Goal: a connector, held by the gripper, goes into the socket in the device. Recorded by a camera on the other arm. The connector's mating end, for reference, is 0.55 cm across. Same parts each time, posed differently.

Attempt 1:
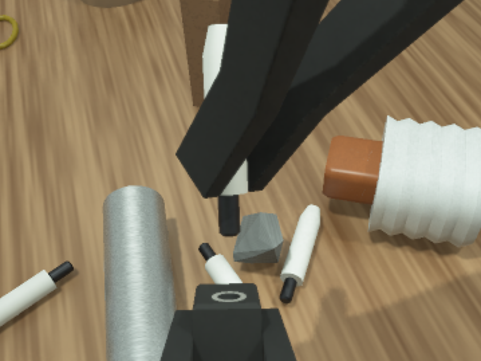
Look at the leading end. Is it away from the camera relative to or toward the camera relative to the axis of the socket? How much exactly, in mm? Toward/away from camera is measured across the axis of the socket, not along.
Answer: Away, 1 mm
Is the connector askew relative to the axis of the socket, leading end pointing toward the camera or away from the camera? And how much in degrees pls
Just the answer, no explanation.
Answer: 0°
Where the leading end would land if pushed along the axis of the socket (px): (230, 294)
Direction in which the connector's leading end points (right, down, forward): [0.04, 0.99, 0.12]

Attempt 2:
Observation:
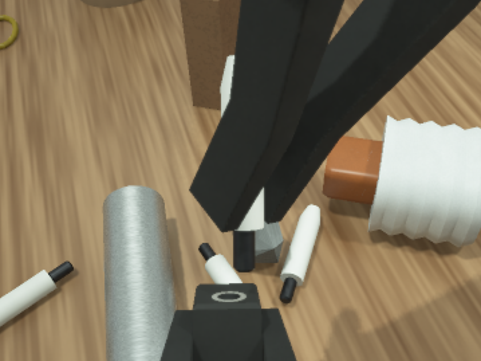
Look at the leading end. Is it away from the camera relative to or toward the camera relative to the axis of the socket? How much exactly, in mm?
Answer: Toward, 4 mm
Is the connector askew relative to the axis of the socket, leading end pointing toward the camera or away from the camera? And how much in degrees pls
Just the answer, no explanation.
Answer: 0°
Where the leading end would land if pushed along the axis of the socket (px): (244, 300)
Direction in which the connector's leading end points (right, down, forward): [0.02, 0.99, 0.11]

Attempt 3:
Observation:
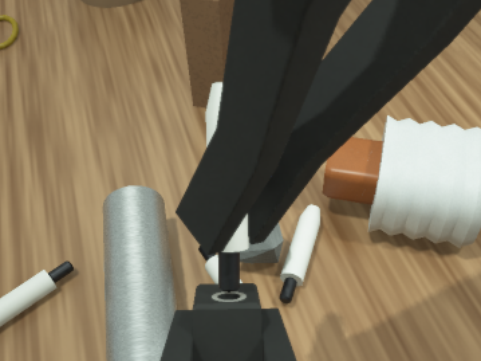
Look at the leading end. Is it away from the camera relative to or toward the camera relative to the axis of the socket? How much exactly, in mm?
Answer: 0 mm
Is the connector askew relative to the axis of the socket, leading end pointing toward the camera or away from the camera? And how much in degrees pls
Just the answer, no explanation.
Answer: 0°
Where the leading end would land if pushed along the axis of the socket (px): (229, 296)
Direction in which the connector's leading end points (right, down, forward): [0.02, 0.99, 0.11]

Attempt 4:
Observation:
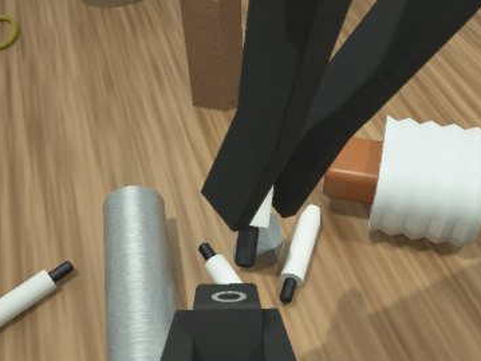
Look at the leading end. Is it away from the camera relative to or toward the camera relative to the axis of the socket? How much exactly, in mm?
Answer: Away, 3 mm
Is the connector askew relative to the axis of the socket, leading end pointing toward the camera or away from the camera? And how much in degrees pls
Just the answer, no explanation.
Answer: Toward, 8°
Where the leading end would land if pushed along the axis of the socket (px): (244, 292)
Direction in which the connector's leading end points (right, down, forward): [-0.13, 0.99, -0.03]
